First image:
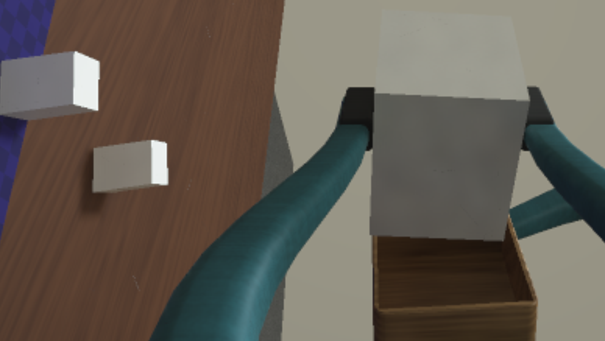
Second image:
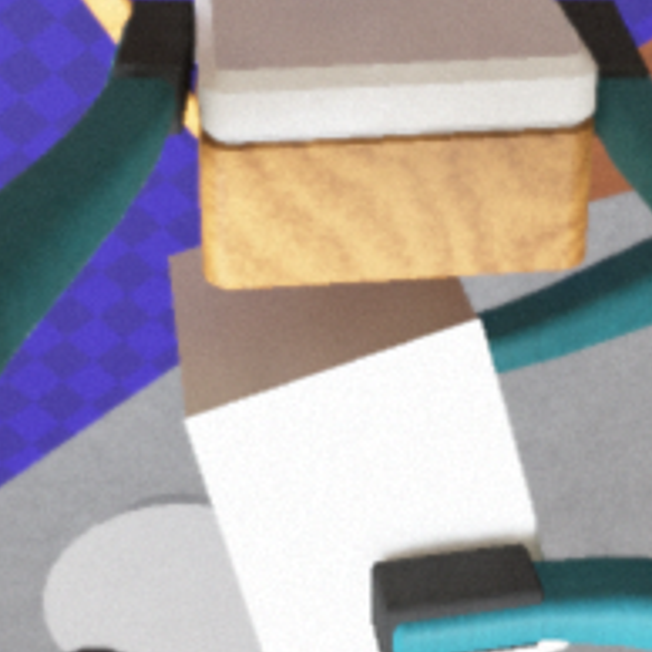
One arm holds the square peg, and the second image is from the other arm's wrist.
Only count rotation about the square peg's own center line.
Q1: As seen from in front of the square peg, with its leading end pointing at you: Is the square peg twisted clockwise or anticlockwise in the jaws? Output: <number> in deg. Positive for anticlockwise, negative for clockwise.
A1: 0
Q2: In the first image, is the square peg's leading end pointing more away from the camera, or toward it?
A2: away
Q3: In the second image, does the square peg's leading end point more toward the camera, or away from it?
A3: toward
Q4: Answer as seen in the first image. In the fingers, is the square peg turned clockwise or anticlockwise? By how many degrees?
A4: 0°
